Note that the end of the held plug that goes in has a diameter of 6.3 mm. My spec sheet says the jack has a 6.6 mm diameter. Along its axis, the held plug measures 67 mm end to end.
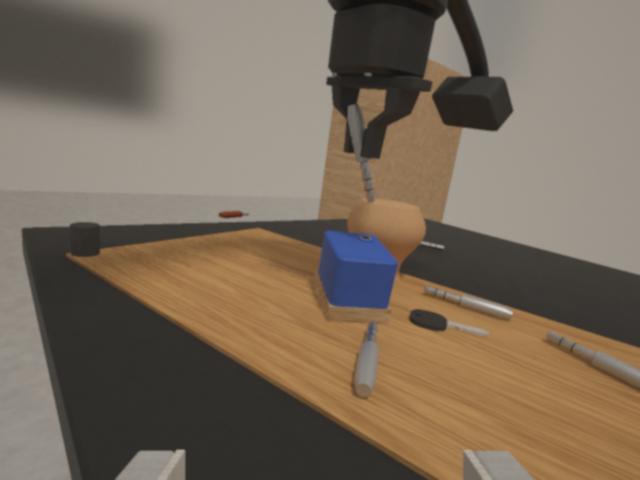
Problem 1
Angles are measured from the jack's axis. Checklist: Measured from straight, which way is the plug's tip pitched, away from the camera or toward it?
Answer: The tip is pitched 4° away from the camera.
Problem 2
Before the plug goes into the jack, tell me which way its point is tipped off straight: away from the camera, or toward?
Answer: Away
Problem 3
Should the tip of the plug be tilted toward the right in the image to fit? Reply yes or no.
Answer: no
